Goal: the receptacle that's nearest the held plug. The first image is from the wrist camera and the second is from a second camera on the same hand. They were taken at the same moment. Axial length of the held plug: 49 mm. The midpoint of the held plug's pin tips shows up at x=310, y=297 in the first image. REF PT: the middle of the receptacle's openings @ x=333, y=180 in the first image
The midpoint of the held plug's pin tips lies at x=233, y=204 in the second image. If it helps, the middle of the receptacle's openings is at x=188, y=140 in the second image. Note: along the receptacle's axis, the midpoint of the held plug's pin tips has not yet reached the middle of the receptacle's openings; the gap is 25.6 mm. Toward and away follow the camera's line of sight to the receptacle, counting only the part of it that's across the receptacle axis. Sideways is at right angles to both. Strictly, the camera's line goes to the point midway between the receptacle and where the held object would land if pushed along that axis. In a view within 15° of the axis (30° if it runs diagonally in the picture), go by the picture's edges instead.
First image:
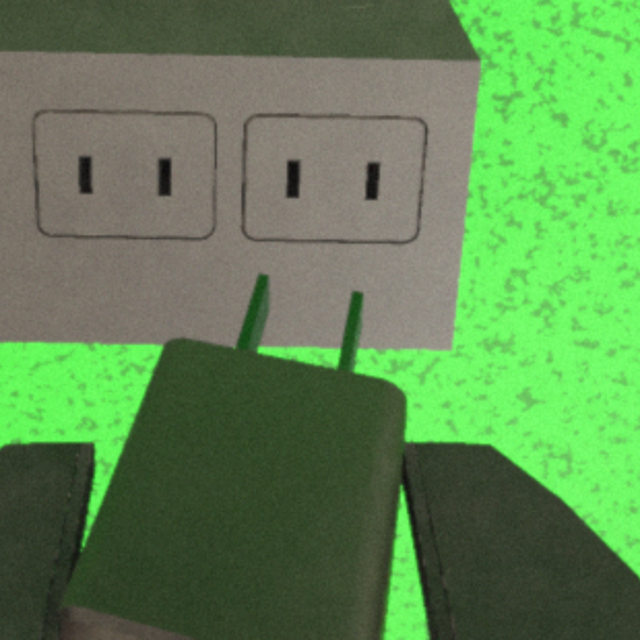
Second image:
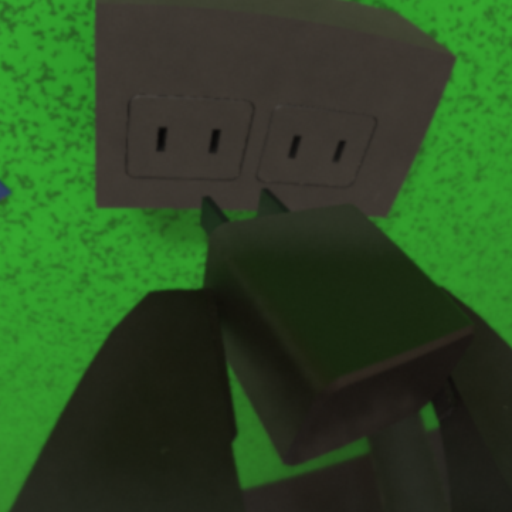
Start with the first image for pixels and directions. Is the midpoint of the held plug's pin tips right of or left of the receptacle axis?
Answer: left

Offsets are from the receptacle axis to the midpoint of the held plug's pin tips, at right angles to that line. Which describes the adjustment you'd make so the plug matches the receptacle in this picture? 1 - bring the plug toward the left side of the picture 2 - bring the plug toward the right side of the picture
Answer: 2

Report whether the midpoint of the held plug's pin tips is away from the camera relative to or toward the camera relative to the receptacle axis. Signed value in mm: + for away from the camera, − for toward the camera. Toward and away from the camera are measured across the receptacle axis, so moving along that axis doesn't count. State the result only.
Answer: 0.9

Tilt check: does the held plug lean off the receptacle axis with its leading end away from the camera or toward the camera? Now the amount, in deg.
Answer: toward, 7°

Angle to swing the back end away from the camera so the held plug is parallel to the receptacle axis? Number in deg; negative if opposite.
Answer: -7

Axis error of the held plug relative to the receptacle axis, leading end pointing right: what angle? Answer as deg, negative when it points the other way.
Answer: 15

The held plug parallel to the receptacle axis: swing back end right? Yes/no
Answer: yes
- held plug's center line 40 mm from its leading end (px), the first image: x=233, y=613
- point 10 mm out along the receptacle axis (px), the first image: x=338, y=217
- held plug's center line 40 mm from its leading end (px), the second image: x=354, y=355
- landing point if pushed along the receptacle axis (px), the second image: x=210, y=135
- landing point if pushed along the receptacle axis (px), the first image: x=300, y=188

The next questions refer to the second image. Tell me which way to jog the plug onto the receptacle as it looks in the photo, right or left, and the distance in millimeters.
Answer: Left, 5.4 millimeters

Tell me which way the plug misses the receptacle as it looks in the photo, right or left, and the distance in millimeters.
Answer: Right, 5.4 millimeters
